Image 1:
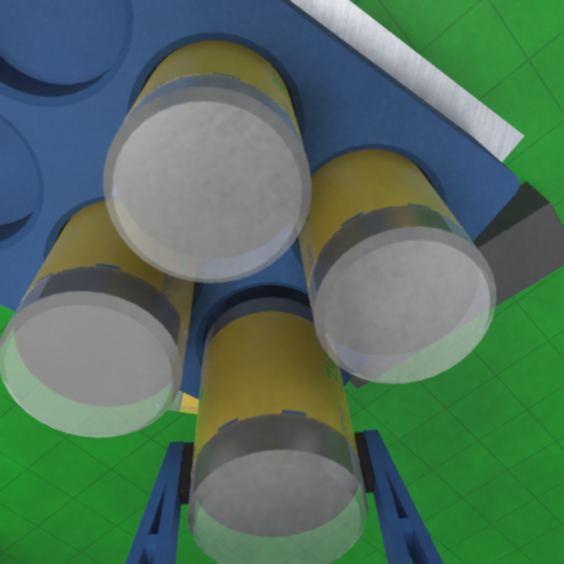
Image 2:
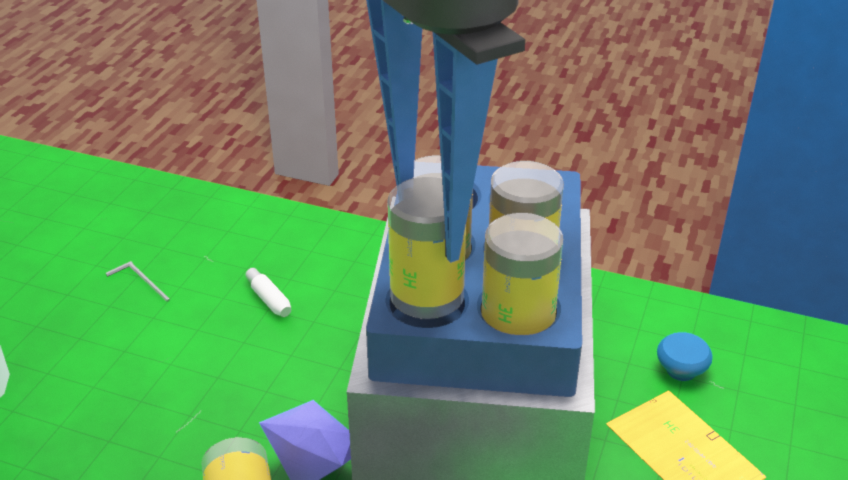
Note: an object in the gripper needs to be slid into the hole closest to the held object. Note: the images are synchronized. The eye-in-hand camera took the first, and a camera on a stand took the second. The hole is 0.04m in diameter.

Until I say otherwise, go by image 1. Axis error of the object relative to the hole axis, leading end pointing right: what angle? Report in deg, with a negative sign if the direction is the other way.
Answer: 0

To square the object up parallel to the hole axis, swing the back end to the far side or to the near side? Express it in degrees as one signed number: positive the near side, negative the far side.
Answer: 0
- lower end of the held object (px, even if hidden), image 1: (269, 349)
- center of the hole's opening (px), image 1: (269, 346)
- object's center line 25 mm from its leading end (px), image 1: (272, 404)
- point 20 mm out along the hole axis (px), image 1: (272, 387)
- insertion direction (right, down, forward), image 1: [-0.06, -0.48, 0.87]
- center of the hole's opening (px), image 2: (427, 299)
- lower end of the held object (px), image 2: (427, 296)
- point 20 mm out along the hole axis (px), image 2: (427, 270)
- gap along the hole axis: 1.9 mm
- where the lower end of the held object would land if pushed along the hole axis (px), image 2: (427, 299)
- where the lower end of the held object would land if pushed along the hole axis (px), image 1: (269, 346)
